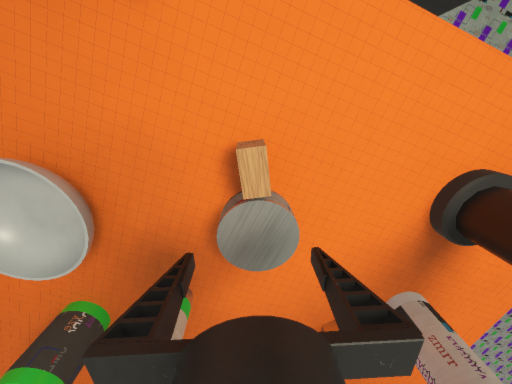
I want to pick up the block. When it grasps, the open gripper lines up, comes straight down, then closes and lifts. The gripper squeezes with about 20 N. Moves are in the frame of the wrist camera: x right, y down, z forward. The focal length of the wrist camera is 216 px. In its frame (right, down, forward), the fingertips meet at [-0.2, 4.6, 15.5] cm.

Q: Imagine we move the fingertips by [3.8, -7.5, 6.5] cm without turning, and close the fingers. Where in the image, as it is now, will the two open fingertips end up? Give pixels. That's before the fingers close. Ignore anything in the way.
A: [250, 165] and [332, 162]

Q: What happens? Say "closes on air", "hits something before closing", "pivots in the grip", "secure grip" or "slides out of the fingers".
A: hits something before closing

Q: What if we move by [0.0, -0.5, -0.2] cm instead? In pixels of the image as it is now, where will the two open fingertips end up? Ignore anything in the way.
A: [193, 253] and [311, 248]

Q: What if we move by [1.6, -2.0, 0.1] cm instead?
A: [218, 231] and [333, 226]

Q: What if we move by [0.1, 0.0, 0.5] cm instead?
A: [198, 257] and [310, 252]

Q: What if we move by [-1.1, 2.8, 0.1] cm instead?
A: [179, 297] and [295, 291]

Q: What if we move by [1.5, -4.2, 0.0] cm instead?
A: [215, 200] and [331, 195]

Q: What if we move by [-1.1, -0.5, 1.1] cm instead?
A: [183, 248] and [292, 244]

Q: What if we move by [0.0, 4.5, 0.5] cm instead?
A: [196, 318] and [309, 312]

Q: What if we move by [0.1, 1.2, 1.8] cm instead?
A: [202, 268] and [306, 263]
